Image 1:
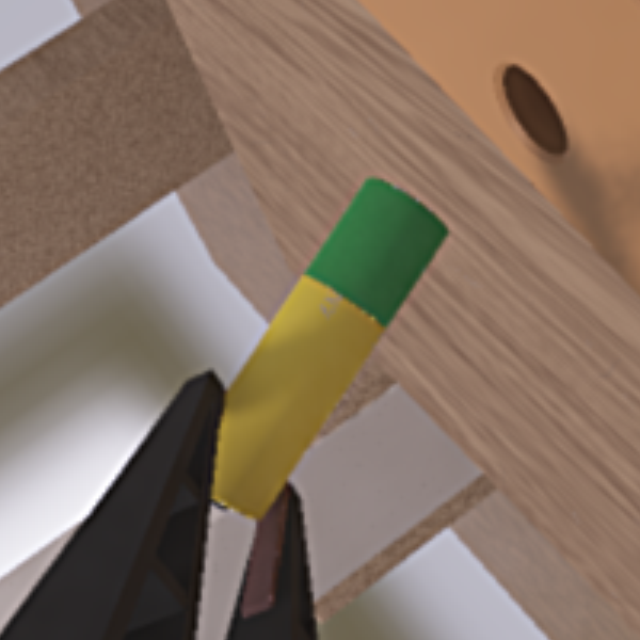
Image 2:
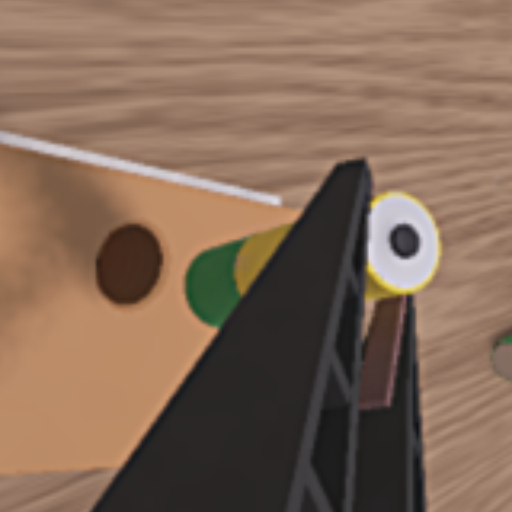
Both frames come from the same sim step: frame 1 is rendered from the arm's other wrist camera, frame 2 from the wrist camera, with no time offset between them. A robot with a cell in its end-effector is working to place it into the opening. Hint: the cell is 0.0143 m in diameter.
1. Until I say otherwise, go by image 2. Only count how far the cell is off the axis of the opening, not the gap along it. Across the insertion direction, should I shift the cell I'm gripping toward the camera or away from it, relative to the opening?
I should shift it away from the camera.
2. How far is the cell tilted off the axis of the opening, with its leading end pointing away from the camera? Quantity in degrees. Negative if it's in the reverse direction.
18
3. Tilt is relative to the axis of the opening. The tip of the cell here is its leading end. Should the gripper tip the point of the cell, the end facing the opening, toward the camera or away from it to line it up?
Toward the camera
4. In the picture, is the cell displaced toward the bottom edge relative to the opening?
Yes
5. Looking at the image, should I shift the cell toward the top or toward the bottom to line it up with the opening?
Shift it toward the top of the image.
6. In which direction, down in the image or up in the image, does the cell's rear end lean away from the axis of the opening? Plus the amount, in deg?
Up, 13°
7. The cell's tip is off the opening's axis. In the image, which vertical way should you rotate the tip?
Up
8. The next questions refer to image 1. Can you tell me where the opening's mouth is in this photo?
(530, 114)
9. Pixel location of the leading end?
(409, 204)
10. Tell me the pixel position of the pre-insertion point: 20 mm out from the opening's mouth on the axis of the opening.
(424, 189)
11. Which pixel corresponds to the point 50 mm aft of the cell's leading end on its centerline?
(217, 495)
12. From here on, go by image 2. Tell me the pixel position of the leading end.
(221, 287)
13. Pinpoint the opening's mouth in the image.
(133, 265)
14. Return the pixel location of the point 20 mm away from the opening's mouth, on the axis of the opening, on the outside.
(212, 280)
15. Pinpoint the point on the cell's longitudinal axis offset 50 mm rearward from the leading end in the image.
(402, 241)
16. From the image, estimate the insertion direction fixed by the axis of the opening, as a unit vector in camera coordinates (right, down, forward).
[-0.86, -0.10, 0.50]
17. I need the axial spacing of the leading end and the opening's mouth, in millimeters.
23.5 mm
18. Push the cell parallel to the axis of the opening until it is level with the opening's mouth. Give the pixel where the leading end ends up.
(128, 270)
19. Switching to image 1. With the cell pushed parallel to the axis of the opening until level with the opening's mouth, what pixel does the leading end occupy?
(535, 115)
